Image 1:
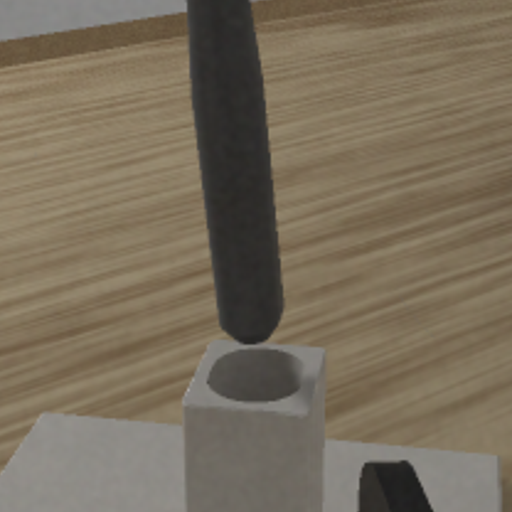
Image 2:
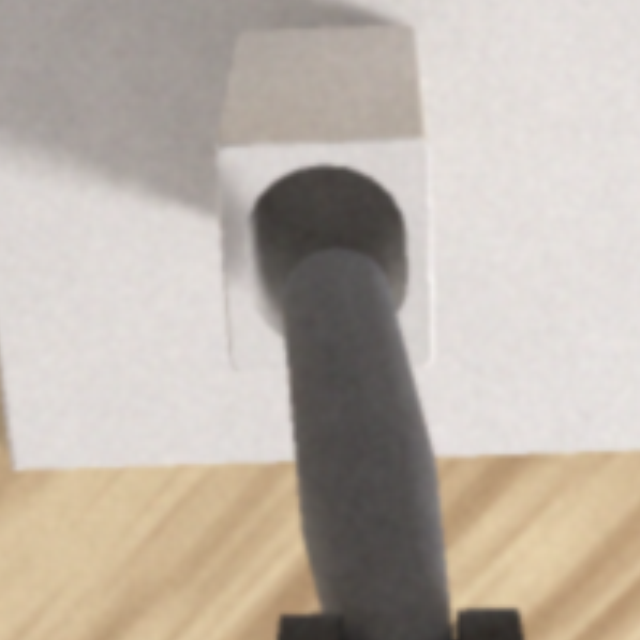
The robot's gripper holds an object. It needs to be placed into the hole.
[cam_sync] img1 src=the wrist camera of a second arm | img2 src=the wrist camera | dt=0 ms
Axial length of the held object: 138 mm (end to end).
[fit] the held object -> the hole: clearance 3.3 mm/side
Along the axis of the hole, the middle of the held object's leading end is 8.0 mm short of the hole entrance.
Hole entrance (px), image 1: (256, 374)
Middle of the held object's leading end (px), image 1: (253, 331)
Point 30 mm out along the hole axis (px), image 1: (256, 229)
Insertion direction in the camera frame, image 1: [0.04, 0.93, 0.38]
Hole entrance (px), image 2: (327, 260)
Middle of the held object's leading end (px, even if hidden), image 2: (336, 309)
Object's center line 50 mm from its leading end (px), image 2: (369, 500)
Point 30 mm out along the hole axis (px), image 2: (322, 382)
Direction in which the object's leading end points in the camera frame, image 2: [-0.07, -0.33, 0.94]
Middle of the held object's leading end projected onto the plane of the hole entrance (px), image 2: (336, 279)
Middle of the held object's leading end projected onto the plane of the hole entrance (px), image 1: (254, 368)

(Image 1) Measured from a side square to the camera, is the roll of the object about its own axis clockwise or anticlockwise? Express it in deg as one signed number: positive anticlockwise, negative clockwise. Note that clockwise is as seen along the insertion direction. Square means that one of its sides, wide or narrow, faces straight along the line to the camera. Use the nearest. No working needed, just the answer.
-12

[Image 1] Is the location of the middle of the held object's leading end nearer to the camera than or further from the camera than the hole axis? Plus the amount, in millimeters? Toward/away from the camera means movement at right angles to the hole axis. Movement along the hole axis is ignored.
Further, 3 mm

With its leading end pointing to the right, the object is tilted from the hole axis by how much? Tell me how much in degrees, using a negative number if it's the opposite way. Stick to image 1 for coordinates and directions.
+5

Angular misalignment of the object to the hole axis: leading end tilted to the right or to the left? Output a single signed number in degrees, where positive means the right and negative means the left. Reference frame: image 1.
+5

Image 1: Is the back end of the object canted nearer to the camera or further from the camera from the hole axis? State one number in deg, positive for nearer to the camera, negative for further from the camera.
+5
